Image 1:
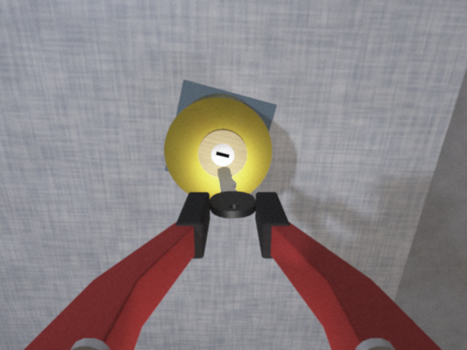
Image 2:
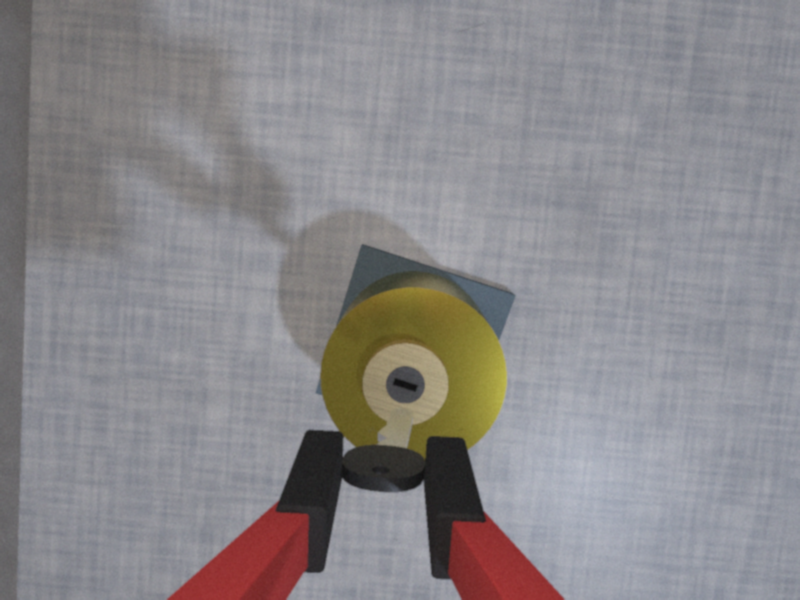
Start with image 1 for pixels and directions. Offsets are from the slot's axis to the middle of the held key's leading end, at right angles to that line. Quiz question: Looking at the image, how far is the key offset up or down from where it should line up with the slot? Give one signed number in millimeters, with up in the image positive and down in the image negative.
-0.9 mm
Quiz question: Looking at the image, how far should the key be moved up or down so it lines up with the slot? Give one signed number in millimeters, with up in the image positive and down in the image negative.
+0.9 mm
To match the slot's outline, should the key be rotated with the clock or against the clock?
with
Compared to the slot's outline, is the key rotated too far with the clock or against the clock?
against
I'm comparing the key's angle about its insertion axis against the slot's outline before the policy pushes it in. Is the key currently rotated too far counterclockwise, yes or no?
Yes.
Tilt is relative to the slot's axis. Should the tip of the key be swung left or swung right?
It should be swung right.
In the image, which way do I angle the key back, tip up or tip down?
Tip down
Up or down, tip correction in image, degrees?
Down 4°
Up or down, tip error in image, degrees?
Up 4°
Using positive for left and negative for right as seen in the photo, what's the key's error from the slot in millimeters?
-1.0 mm
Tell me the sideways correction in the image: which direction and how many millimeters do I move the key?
Left, 1.0 mm
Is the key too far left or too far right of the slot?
right
